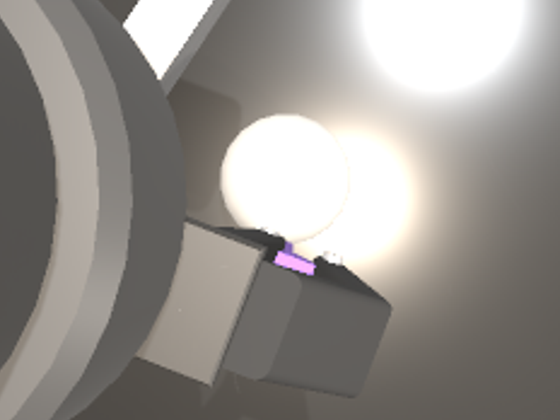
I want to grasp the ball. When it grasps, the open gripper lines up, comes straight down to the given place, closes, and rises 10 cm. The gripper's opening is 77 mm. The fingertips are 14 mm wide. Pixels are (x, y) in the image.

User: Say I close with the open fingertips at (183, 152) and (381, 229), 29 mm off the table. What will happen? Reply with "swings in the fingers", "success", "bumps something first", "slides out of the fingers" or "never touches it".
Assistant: success
